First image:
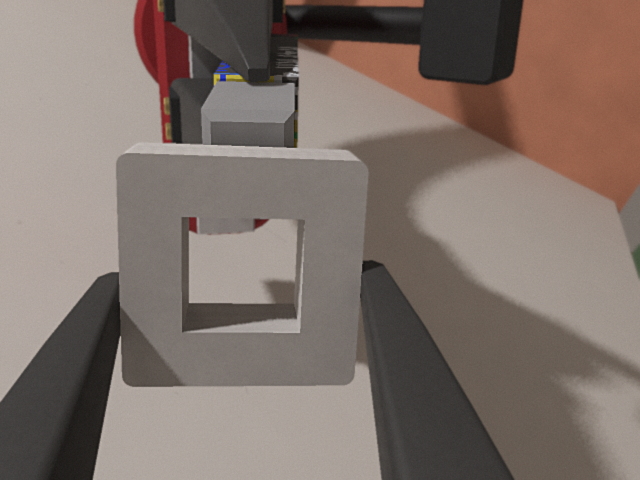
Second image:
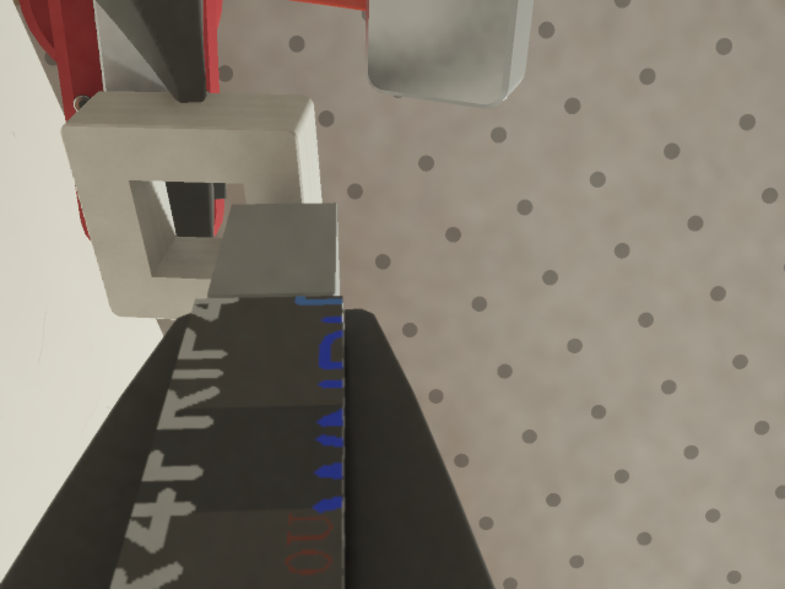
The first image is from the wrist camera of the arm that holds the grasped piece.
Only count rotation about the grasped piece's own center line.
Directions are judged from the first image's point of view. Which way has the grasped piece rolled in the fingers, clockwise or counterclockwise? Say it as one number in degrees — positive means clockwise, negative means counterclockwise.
5
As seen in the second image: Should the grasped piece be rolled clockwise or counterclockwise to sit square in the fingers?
clockwise
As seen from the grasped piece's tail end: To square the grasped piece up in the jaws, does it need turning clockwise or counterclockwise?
counterclockwise
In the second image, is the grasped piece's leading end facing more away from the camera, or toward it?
toward
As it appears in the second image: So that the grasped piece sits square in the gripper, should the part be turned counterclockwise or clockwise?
clockwise
